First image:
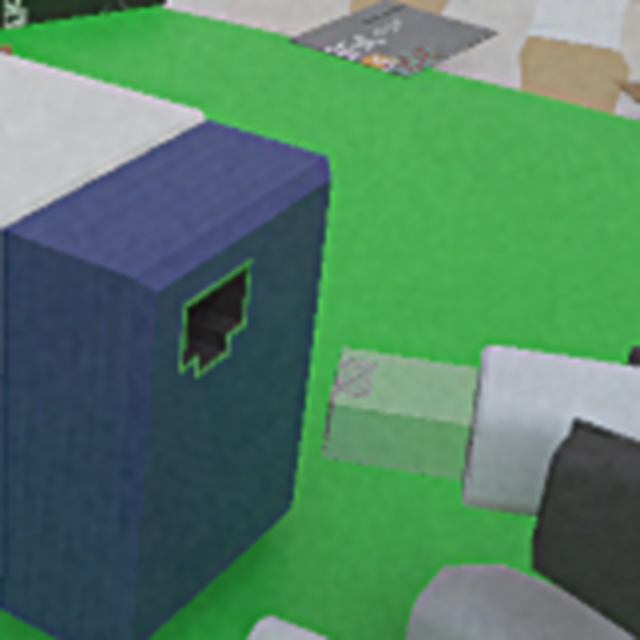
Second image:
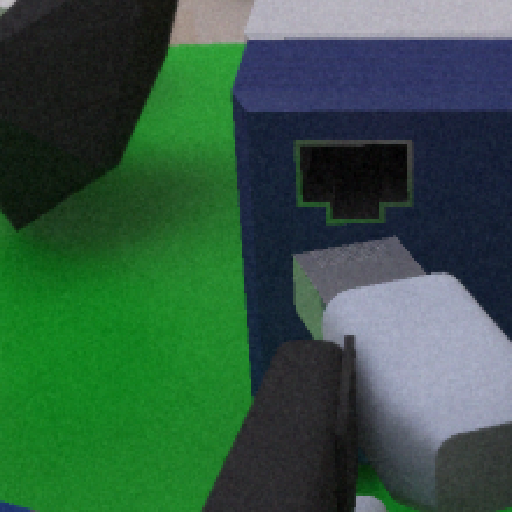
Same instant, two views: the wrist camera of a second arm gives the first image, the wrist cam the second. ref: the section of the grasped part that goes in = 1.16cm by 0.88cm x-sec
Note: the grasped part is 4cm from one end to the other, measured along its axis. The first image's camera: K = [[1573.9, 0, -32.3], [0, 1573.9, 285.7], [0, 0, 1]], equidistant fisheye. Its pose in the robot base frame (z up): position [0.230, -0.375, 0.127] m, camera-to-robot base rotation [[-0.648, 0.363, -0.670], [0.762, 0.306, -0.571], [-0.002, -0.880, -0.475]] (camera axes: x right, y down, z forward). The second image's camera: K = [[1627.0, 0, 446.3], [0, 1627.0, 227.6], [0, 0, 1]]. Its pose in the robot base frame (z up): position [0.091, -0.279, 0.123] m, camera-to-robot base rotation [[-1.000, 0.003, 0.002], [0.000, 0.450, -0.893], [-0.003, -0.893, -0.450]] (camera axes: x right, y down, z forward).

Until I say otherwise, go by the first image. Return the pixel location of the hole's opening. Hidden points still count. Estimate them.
(215, 315)
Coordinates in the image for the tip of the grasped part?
(331, 401)
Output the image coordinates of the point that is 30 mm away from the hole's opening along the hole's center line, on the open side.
(467, 410)
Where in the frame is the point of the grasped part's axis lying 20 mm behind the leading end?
(519, 431)
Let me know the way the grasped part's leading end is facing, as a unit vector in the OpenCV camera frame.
[-0.95, -0.15, 0.29]
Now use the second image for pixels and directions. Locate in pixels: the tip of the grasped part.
(344, 271)
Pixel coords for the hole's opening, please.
(354, 173)
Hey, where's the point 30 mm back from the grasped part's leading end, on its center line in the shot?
(447, 413)
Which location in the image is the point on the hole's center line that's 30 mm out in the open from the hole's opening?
(338, 301)
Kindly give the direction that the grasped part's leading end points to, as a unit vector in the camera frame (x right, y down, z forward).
[-0.37, -0.41, 0.83]
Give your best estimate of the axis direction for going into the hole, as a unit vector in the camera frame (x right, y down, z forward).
[0.00, -0.45, 0.89]
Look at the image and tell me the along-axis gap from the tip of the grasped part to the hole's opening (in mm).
15.2 mm
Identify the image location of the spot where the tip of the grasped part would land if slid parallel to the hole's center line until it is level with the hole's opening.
(352, 209)
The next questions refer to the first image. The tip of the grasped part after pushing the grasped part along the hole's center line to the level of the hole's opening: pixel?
(210, 353)
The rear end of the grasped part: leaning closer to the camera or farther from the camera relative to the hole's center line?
Farther
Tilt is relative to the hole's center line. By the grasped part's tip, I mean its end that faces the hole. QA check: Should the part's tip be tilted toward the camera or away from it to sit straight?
The tip should be tilted 18° away from the camera.
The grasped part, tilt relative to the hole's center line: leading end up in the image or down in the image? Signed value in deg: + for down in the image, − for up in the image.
12
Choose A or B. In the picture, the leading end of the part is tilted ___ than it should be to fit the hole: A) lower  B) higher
A
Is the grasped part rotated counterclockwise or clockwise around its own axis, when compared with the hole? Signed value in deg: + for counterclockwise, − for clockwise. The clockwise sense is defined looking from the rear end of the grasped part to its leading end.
0
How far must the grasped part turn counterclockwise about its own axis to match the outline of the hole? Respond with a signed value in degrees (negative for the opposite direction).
0
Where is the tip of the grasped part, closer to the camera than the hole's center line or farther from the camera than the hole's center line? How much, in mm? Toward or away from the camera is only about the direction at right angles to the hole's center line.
Farther, 2.2 mm
